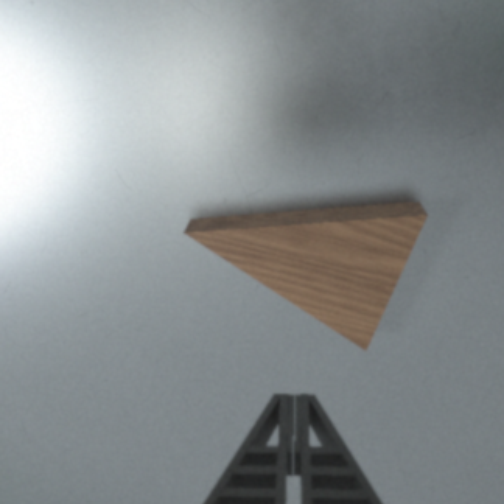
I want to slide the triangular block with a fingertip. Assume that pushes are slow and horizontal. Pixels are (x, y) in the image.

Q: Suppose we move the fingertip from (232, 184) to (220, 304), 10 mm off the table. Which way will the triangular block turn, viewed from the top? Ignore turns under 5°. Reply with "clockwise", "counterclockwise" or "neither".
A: counterclockwise
